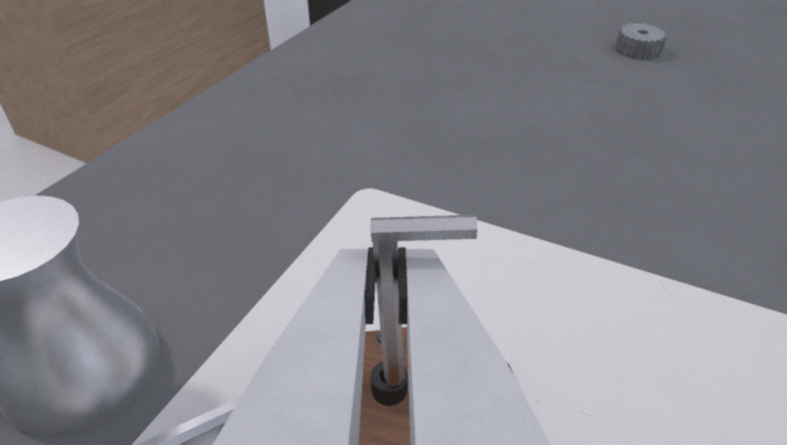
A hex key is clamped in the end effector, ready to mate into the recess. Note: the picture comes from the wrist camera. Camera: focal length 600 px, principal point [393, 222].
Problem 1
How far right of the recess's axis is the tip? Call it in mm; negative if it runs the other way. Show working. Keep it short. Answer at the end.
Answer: Tip at [394, 378], recess at [389, 374]
Gap along the axis ≈ 1.8 mm
Pushed straight in, it lands at [394, 381]
Its miss has a component of 5.3 px right
Scale that way ≈ 2.79 px/mm
Offset = 5.3 / 2.79 = 1.9 mm
Answer: 1.9
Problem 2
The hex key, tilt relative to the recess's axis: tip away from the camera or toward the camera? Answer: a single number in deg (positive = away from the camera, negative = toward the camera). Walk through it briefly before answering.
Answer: If it were straight, the hex key would be seen about 35° from end-on
It's seen about 34° from end-on
Its upper end leans 35 - 34 = 1° toward the camera, so its tip points away from the camera
Answer: 1
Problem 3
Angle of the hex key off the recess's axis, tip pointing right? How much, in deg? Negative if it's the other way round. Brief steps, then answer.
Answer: Tip at [394, 378]
50 mm back along its center line: [387, 283]
If it were straight, that would be at [394, 280]
The difference has a component of 6.7 px left
At about 3.34 px/mm, that's 6.7 / 3.34 = 2.0 mm
Its upper end leans asin(2.0 / 50) = 2° that way, so its tip points right
Answer: 2
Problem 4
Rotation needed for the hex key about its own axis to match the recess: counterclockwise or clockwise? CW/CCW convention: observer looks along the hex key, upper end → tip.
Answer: Clockwise
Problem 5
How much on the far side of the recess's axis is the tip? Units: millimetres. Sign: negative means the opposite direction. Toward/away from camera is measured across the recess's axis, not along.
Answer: -2.8
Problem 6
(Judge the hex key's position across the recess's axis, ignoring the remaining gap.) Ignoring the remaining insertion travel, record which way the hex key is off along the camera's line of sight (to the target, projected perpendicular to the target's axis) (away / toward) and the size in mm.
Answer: Toward, 2.8 mm
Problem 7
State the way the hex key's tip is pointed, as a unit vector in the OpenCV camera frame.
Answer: [0.04, 0.74, 0.67]
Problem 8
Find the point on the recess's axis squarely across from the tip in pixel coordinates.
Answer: [389, 372]
